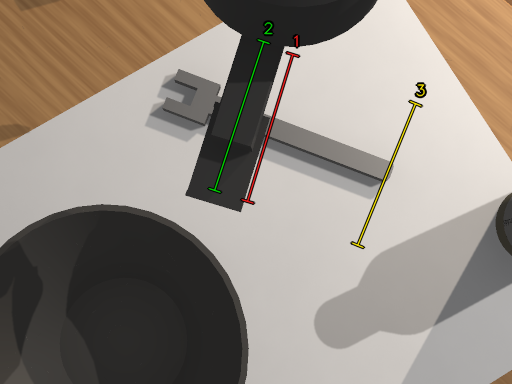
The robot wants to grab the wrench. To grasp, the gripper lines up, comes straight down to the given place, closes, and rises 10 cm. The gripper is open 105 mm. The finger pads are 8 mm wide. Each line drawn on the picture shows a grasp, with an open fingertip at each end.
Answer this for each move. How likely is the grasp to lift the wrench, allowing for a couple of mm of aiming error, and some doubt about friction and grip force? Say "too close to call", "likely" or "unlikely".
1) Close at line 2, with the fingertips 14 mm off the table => unlikely
